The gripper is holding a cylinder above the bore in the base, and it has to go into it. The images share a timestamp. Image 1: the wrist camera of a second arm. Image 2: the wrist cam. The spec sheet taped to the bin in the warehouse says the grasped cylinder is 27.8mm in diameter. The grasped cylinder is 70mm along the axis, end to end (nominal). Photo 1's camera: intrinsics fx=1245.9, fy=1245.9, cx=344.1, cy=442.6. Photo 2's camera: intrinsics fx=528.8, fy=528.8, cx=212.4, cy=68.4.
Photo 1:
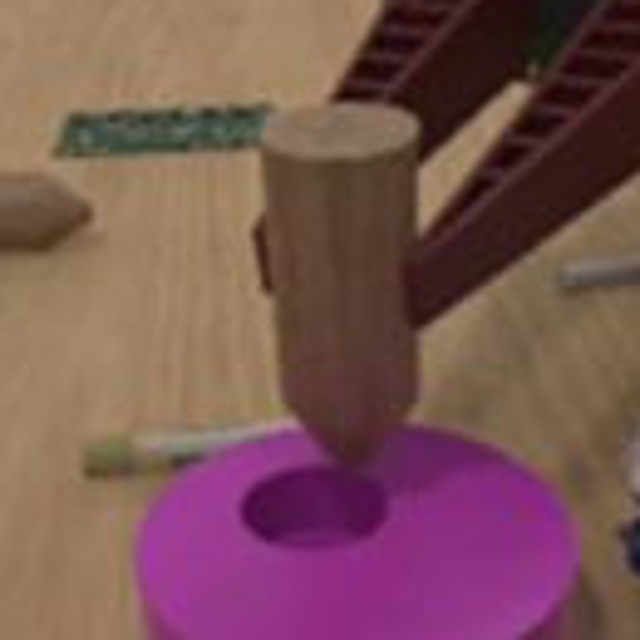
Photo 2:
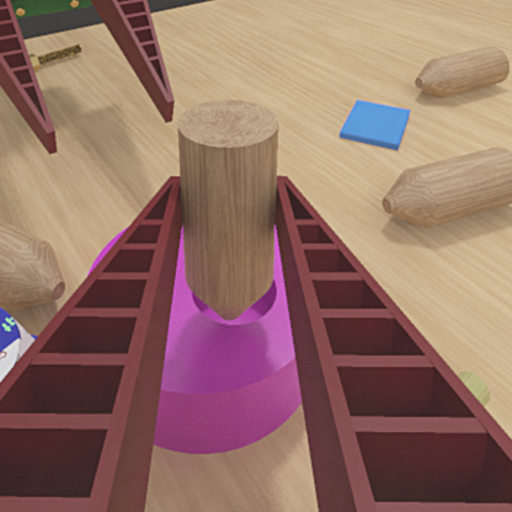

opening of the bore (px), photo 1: (314, 506)
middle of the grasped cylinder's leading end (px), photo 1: (353, 460)
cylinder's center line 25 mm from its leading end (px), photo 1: (348, 353)
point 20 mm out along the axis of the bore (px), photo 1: (310, 419)
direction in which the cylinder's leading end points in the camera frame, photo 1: [0.04, 0.83, 0.55]
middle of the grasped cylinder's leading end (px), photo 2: (229, 311)
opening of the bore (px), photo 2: (233, 288)
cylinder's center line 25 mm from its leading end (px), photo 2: (228, 250)
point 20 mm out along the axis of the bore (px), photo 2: (233, 244)
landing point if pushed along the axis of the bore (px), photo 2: (229, 320)
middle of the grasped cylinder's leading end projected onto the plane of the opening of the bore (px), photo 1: (354, 476)
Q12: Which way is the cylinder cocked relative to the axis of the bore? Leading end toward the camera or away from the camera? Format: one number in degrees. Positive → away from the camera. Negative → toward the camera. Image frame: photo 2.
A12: -2.3
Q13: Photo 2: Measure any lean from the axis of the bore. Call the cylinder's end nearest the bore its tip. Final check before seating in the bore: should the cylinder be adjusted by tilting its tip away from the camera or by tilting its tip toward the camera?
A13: It should be adjusted by tilting its tip 2.3° away from the camera.
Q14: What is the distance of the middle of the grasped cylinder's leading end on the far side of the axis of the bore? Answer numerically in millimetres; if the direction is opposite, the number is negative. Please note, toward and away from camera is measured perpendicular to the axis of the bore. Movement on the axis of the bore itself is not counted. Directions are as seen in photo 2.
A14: -13.1
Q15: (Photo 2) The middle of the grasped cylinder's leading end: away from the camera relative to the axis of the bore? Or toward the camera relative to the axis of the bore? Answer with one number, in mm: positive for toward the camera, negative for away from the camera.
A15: 13.1
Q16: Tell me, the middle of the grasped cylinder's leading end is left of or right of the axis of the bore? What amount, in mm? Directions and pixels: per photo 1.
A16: right, 8.2 mm
